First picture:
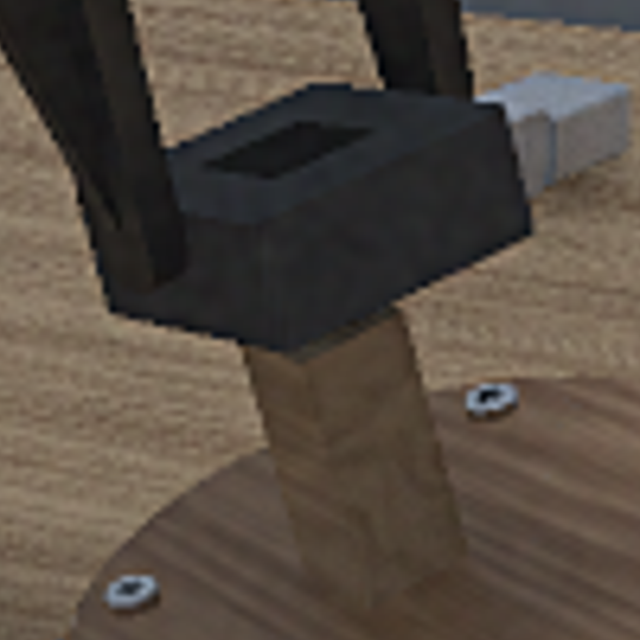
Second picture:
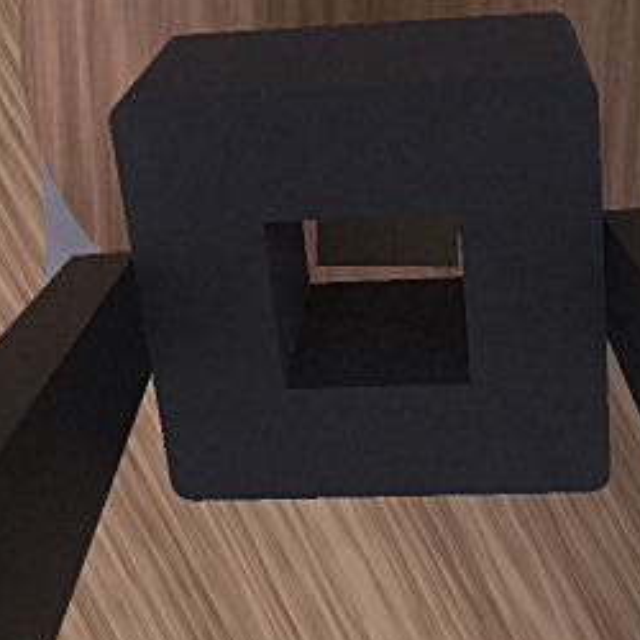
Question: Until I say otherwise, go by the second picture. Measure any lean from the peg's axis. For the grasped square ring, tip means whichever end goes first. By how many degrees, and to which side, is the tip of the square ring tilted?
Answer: 4° to the right

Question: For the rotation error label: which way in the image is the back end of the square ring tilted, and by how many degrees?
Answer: Left, 4°

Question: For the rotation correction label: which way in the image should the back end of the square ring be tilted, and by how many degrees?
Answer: Right, 4°

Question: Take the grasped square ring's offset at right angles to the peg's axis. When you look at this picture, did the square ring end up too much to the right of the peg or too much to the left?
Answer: left

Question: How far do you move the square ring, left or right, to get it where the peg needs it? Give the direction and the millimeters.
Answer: 0.6 mm right

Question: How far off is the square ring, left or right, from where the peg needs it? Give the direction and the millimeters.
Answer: 0.6 mm left

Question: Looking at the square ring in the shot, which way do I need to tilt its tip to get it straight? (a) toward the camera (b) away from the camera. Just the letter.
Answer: b

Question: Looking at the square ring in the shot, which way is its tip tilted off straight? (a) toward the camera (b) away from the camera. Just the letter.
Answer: a

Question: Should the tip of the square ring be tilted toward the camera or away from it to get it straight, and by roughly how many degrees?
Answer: Away from the camera, 6°

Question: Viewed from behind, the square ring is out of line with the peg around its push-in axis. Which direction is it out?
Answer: Counterclockwise

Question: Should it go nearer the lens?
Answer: No

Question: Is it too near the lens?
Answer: Yes

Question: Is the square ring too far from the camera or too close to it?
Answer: Too close to the camera, by 1.6 mm.
